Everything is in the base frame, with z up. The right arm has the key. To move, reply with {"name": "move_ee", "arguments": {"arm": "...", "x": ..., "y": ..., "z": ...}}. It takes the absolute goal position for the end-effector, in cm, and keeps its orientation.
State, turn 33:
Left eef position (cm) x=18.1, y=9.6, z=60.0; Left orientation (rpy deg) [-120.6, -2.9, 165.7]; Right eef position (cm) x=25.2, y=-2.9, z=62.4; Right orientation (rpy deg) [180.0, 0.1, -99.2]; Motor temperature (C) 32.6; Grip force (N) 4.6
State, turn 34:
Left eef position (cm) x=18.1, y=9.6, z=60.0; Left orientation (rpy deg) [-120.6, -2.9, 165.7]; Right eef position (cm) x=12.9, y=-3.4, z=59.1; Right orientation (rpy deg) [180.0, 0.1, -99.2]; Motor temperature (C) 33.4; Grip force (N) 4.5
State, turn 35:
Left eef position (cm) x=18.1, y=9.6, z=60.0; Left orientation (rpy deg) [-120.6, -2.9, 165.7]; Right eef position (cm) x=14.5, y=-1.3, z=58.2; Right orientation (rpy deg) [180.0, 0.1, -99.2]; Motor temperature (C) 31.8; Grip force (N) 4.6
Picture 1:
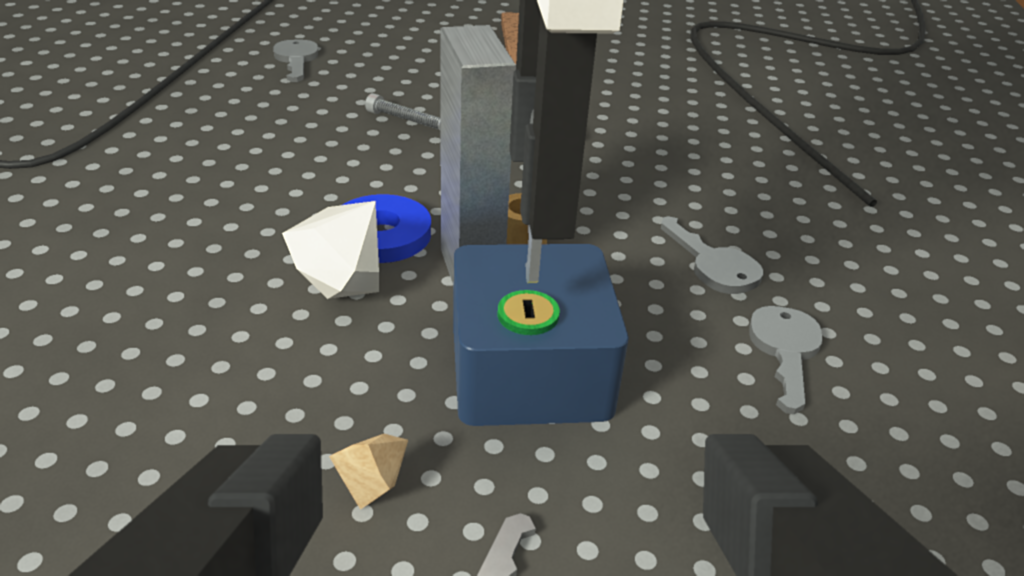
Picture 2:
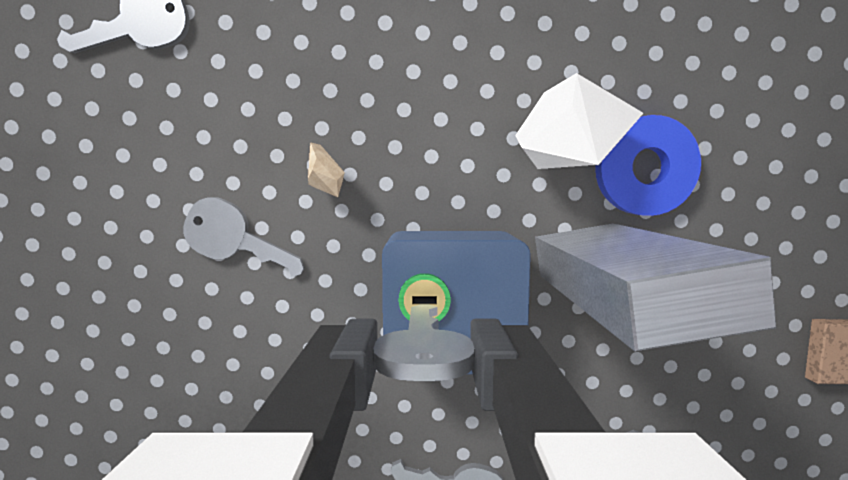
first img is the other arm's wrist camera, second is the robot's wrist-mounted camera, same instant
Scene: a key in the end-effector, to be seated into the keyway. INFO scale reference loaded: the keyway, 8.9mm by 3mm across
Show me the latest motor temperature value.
31.8 C

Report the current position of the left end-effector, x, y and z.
x=18.1, y=9.6, z=60.0
